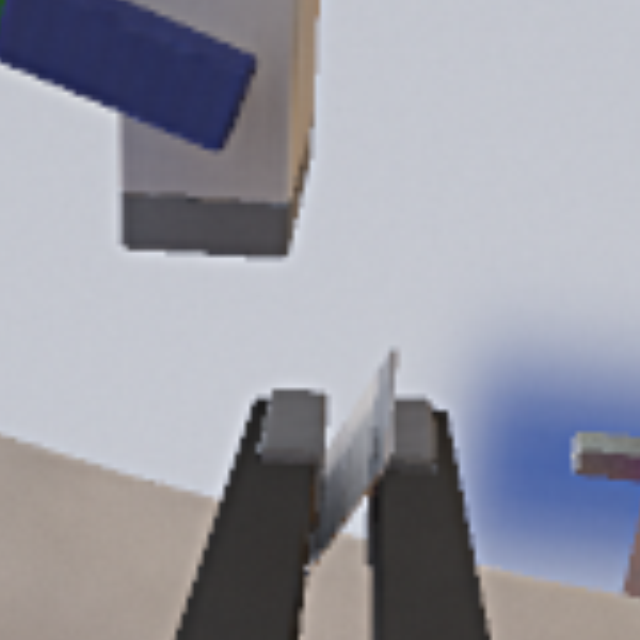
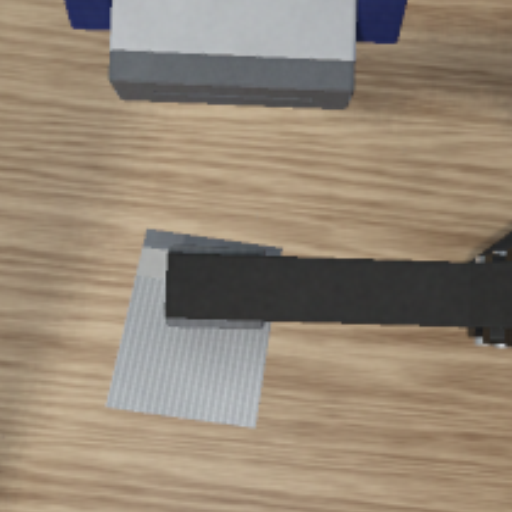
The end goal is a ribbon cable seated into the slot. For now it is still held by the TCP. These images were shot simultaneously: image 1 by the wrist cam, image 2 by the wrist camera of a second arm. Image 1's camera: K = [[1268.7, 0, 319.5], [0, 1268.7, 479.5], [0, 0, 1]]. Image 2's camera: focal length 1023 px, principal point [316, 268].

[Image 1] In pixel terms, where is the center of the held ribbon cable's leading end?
[391, 401]
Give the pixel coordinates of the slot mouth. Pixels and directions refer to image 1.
[228, 196]
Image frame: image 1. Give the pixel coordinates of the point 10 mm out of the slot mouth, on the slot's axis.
[226, 290]
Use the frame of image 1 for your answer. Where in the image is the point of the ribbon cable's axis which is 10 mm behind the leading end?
[347, 464]
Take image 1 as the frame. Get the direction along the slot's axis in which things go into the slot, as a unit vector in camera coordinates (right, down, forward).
[0.05, -0.89, -0.46]
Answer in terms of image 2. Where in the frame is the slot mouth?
[233, 96]
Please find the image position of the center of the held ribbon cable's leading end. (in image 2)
[214, 238]
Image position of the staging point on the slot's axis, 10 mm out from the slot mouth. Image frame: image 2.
[231, 155]
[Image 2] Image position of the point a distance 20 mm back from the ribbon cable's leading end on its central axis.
[196, 335]
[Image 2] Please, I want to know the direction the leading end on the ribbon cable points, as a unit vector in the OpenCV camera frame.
[0.11, -0.86, 0.50]
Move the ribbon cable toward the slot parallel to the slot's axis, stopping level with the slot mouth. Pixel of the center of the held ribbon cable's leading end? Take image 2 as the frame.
[219, 117]
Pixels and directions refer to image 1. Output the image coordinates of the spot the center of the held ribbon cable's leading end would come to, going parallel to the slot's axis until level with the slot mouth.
[409, 200]
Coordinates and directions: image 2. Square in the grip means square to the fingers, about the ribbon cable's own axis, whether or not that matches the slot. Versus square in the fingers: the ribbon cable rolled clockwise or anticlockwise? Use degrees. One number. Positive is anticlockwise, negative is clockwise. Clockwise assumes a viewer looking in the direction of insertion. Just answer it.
2
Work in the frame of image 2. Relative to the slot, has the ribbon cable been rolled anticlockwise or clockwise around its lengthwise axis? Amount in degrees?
0 deg
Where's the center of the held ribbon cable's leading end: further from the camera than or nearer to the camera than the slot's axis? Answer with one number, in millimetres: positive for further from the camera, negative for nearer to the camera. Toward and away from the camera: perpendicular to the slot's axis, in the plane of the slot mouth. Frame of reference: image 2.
19
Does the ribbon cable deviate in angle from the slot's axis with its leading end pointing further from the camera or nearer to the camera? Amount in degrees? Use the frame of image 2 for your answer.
26 deg further
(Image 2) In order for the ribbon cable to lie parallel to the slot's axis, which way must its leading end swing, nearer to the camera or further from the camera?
Nearer
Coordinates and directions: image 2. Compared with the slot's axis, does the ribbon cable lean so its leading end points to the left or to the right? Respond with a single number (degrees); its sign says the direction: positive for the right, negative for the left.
7
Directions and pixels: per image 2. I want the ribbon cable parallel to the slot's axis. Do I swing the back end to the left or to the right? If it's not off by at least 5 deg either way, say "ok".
Right
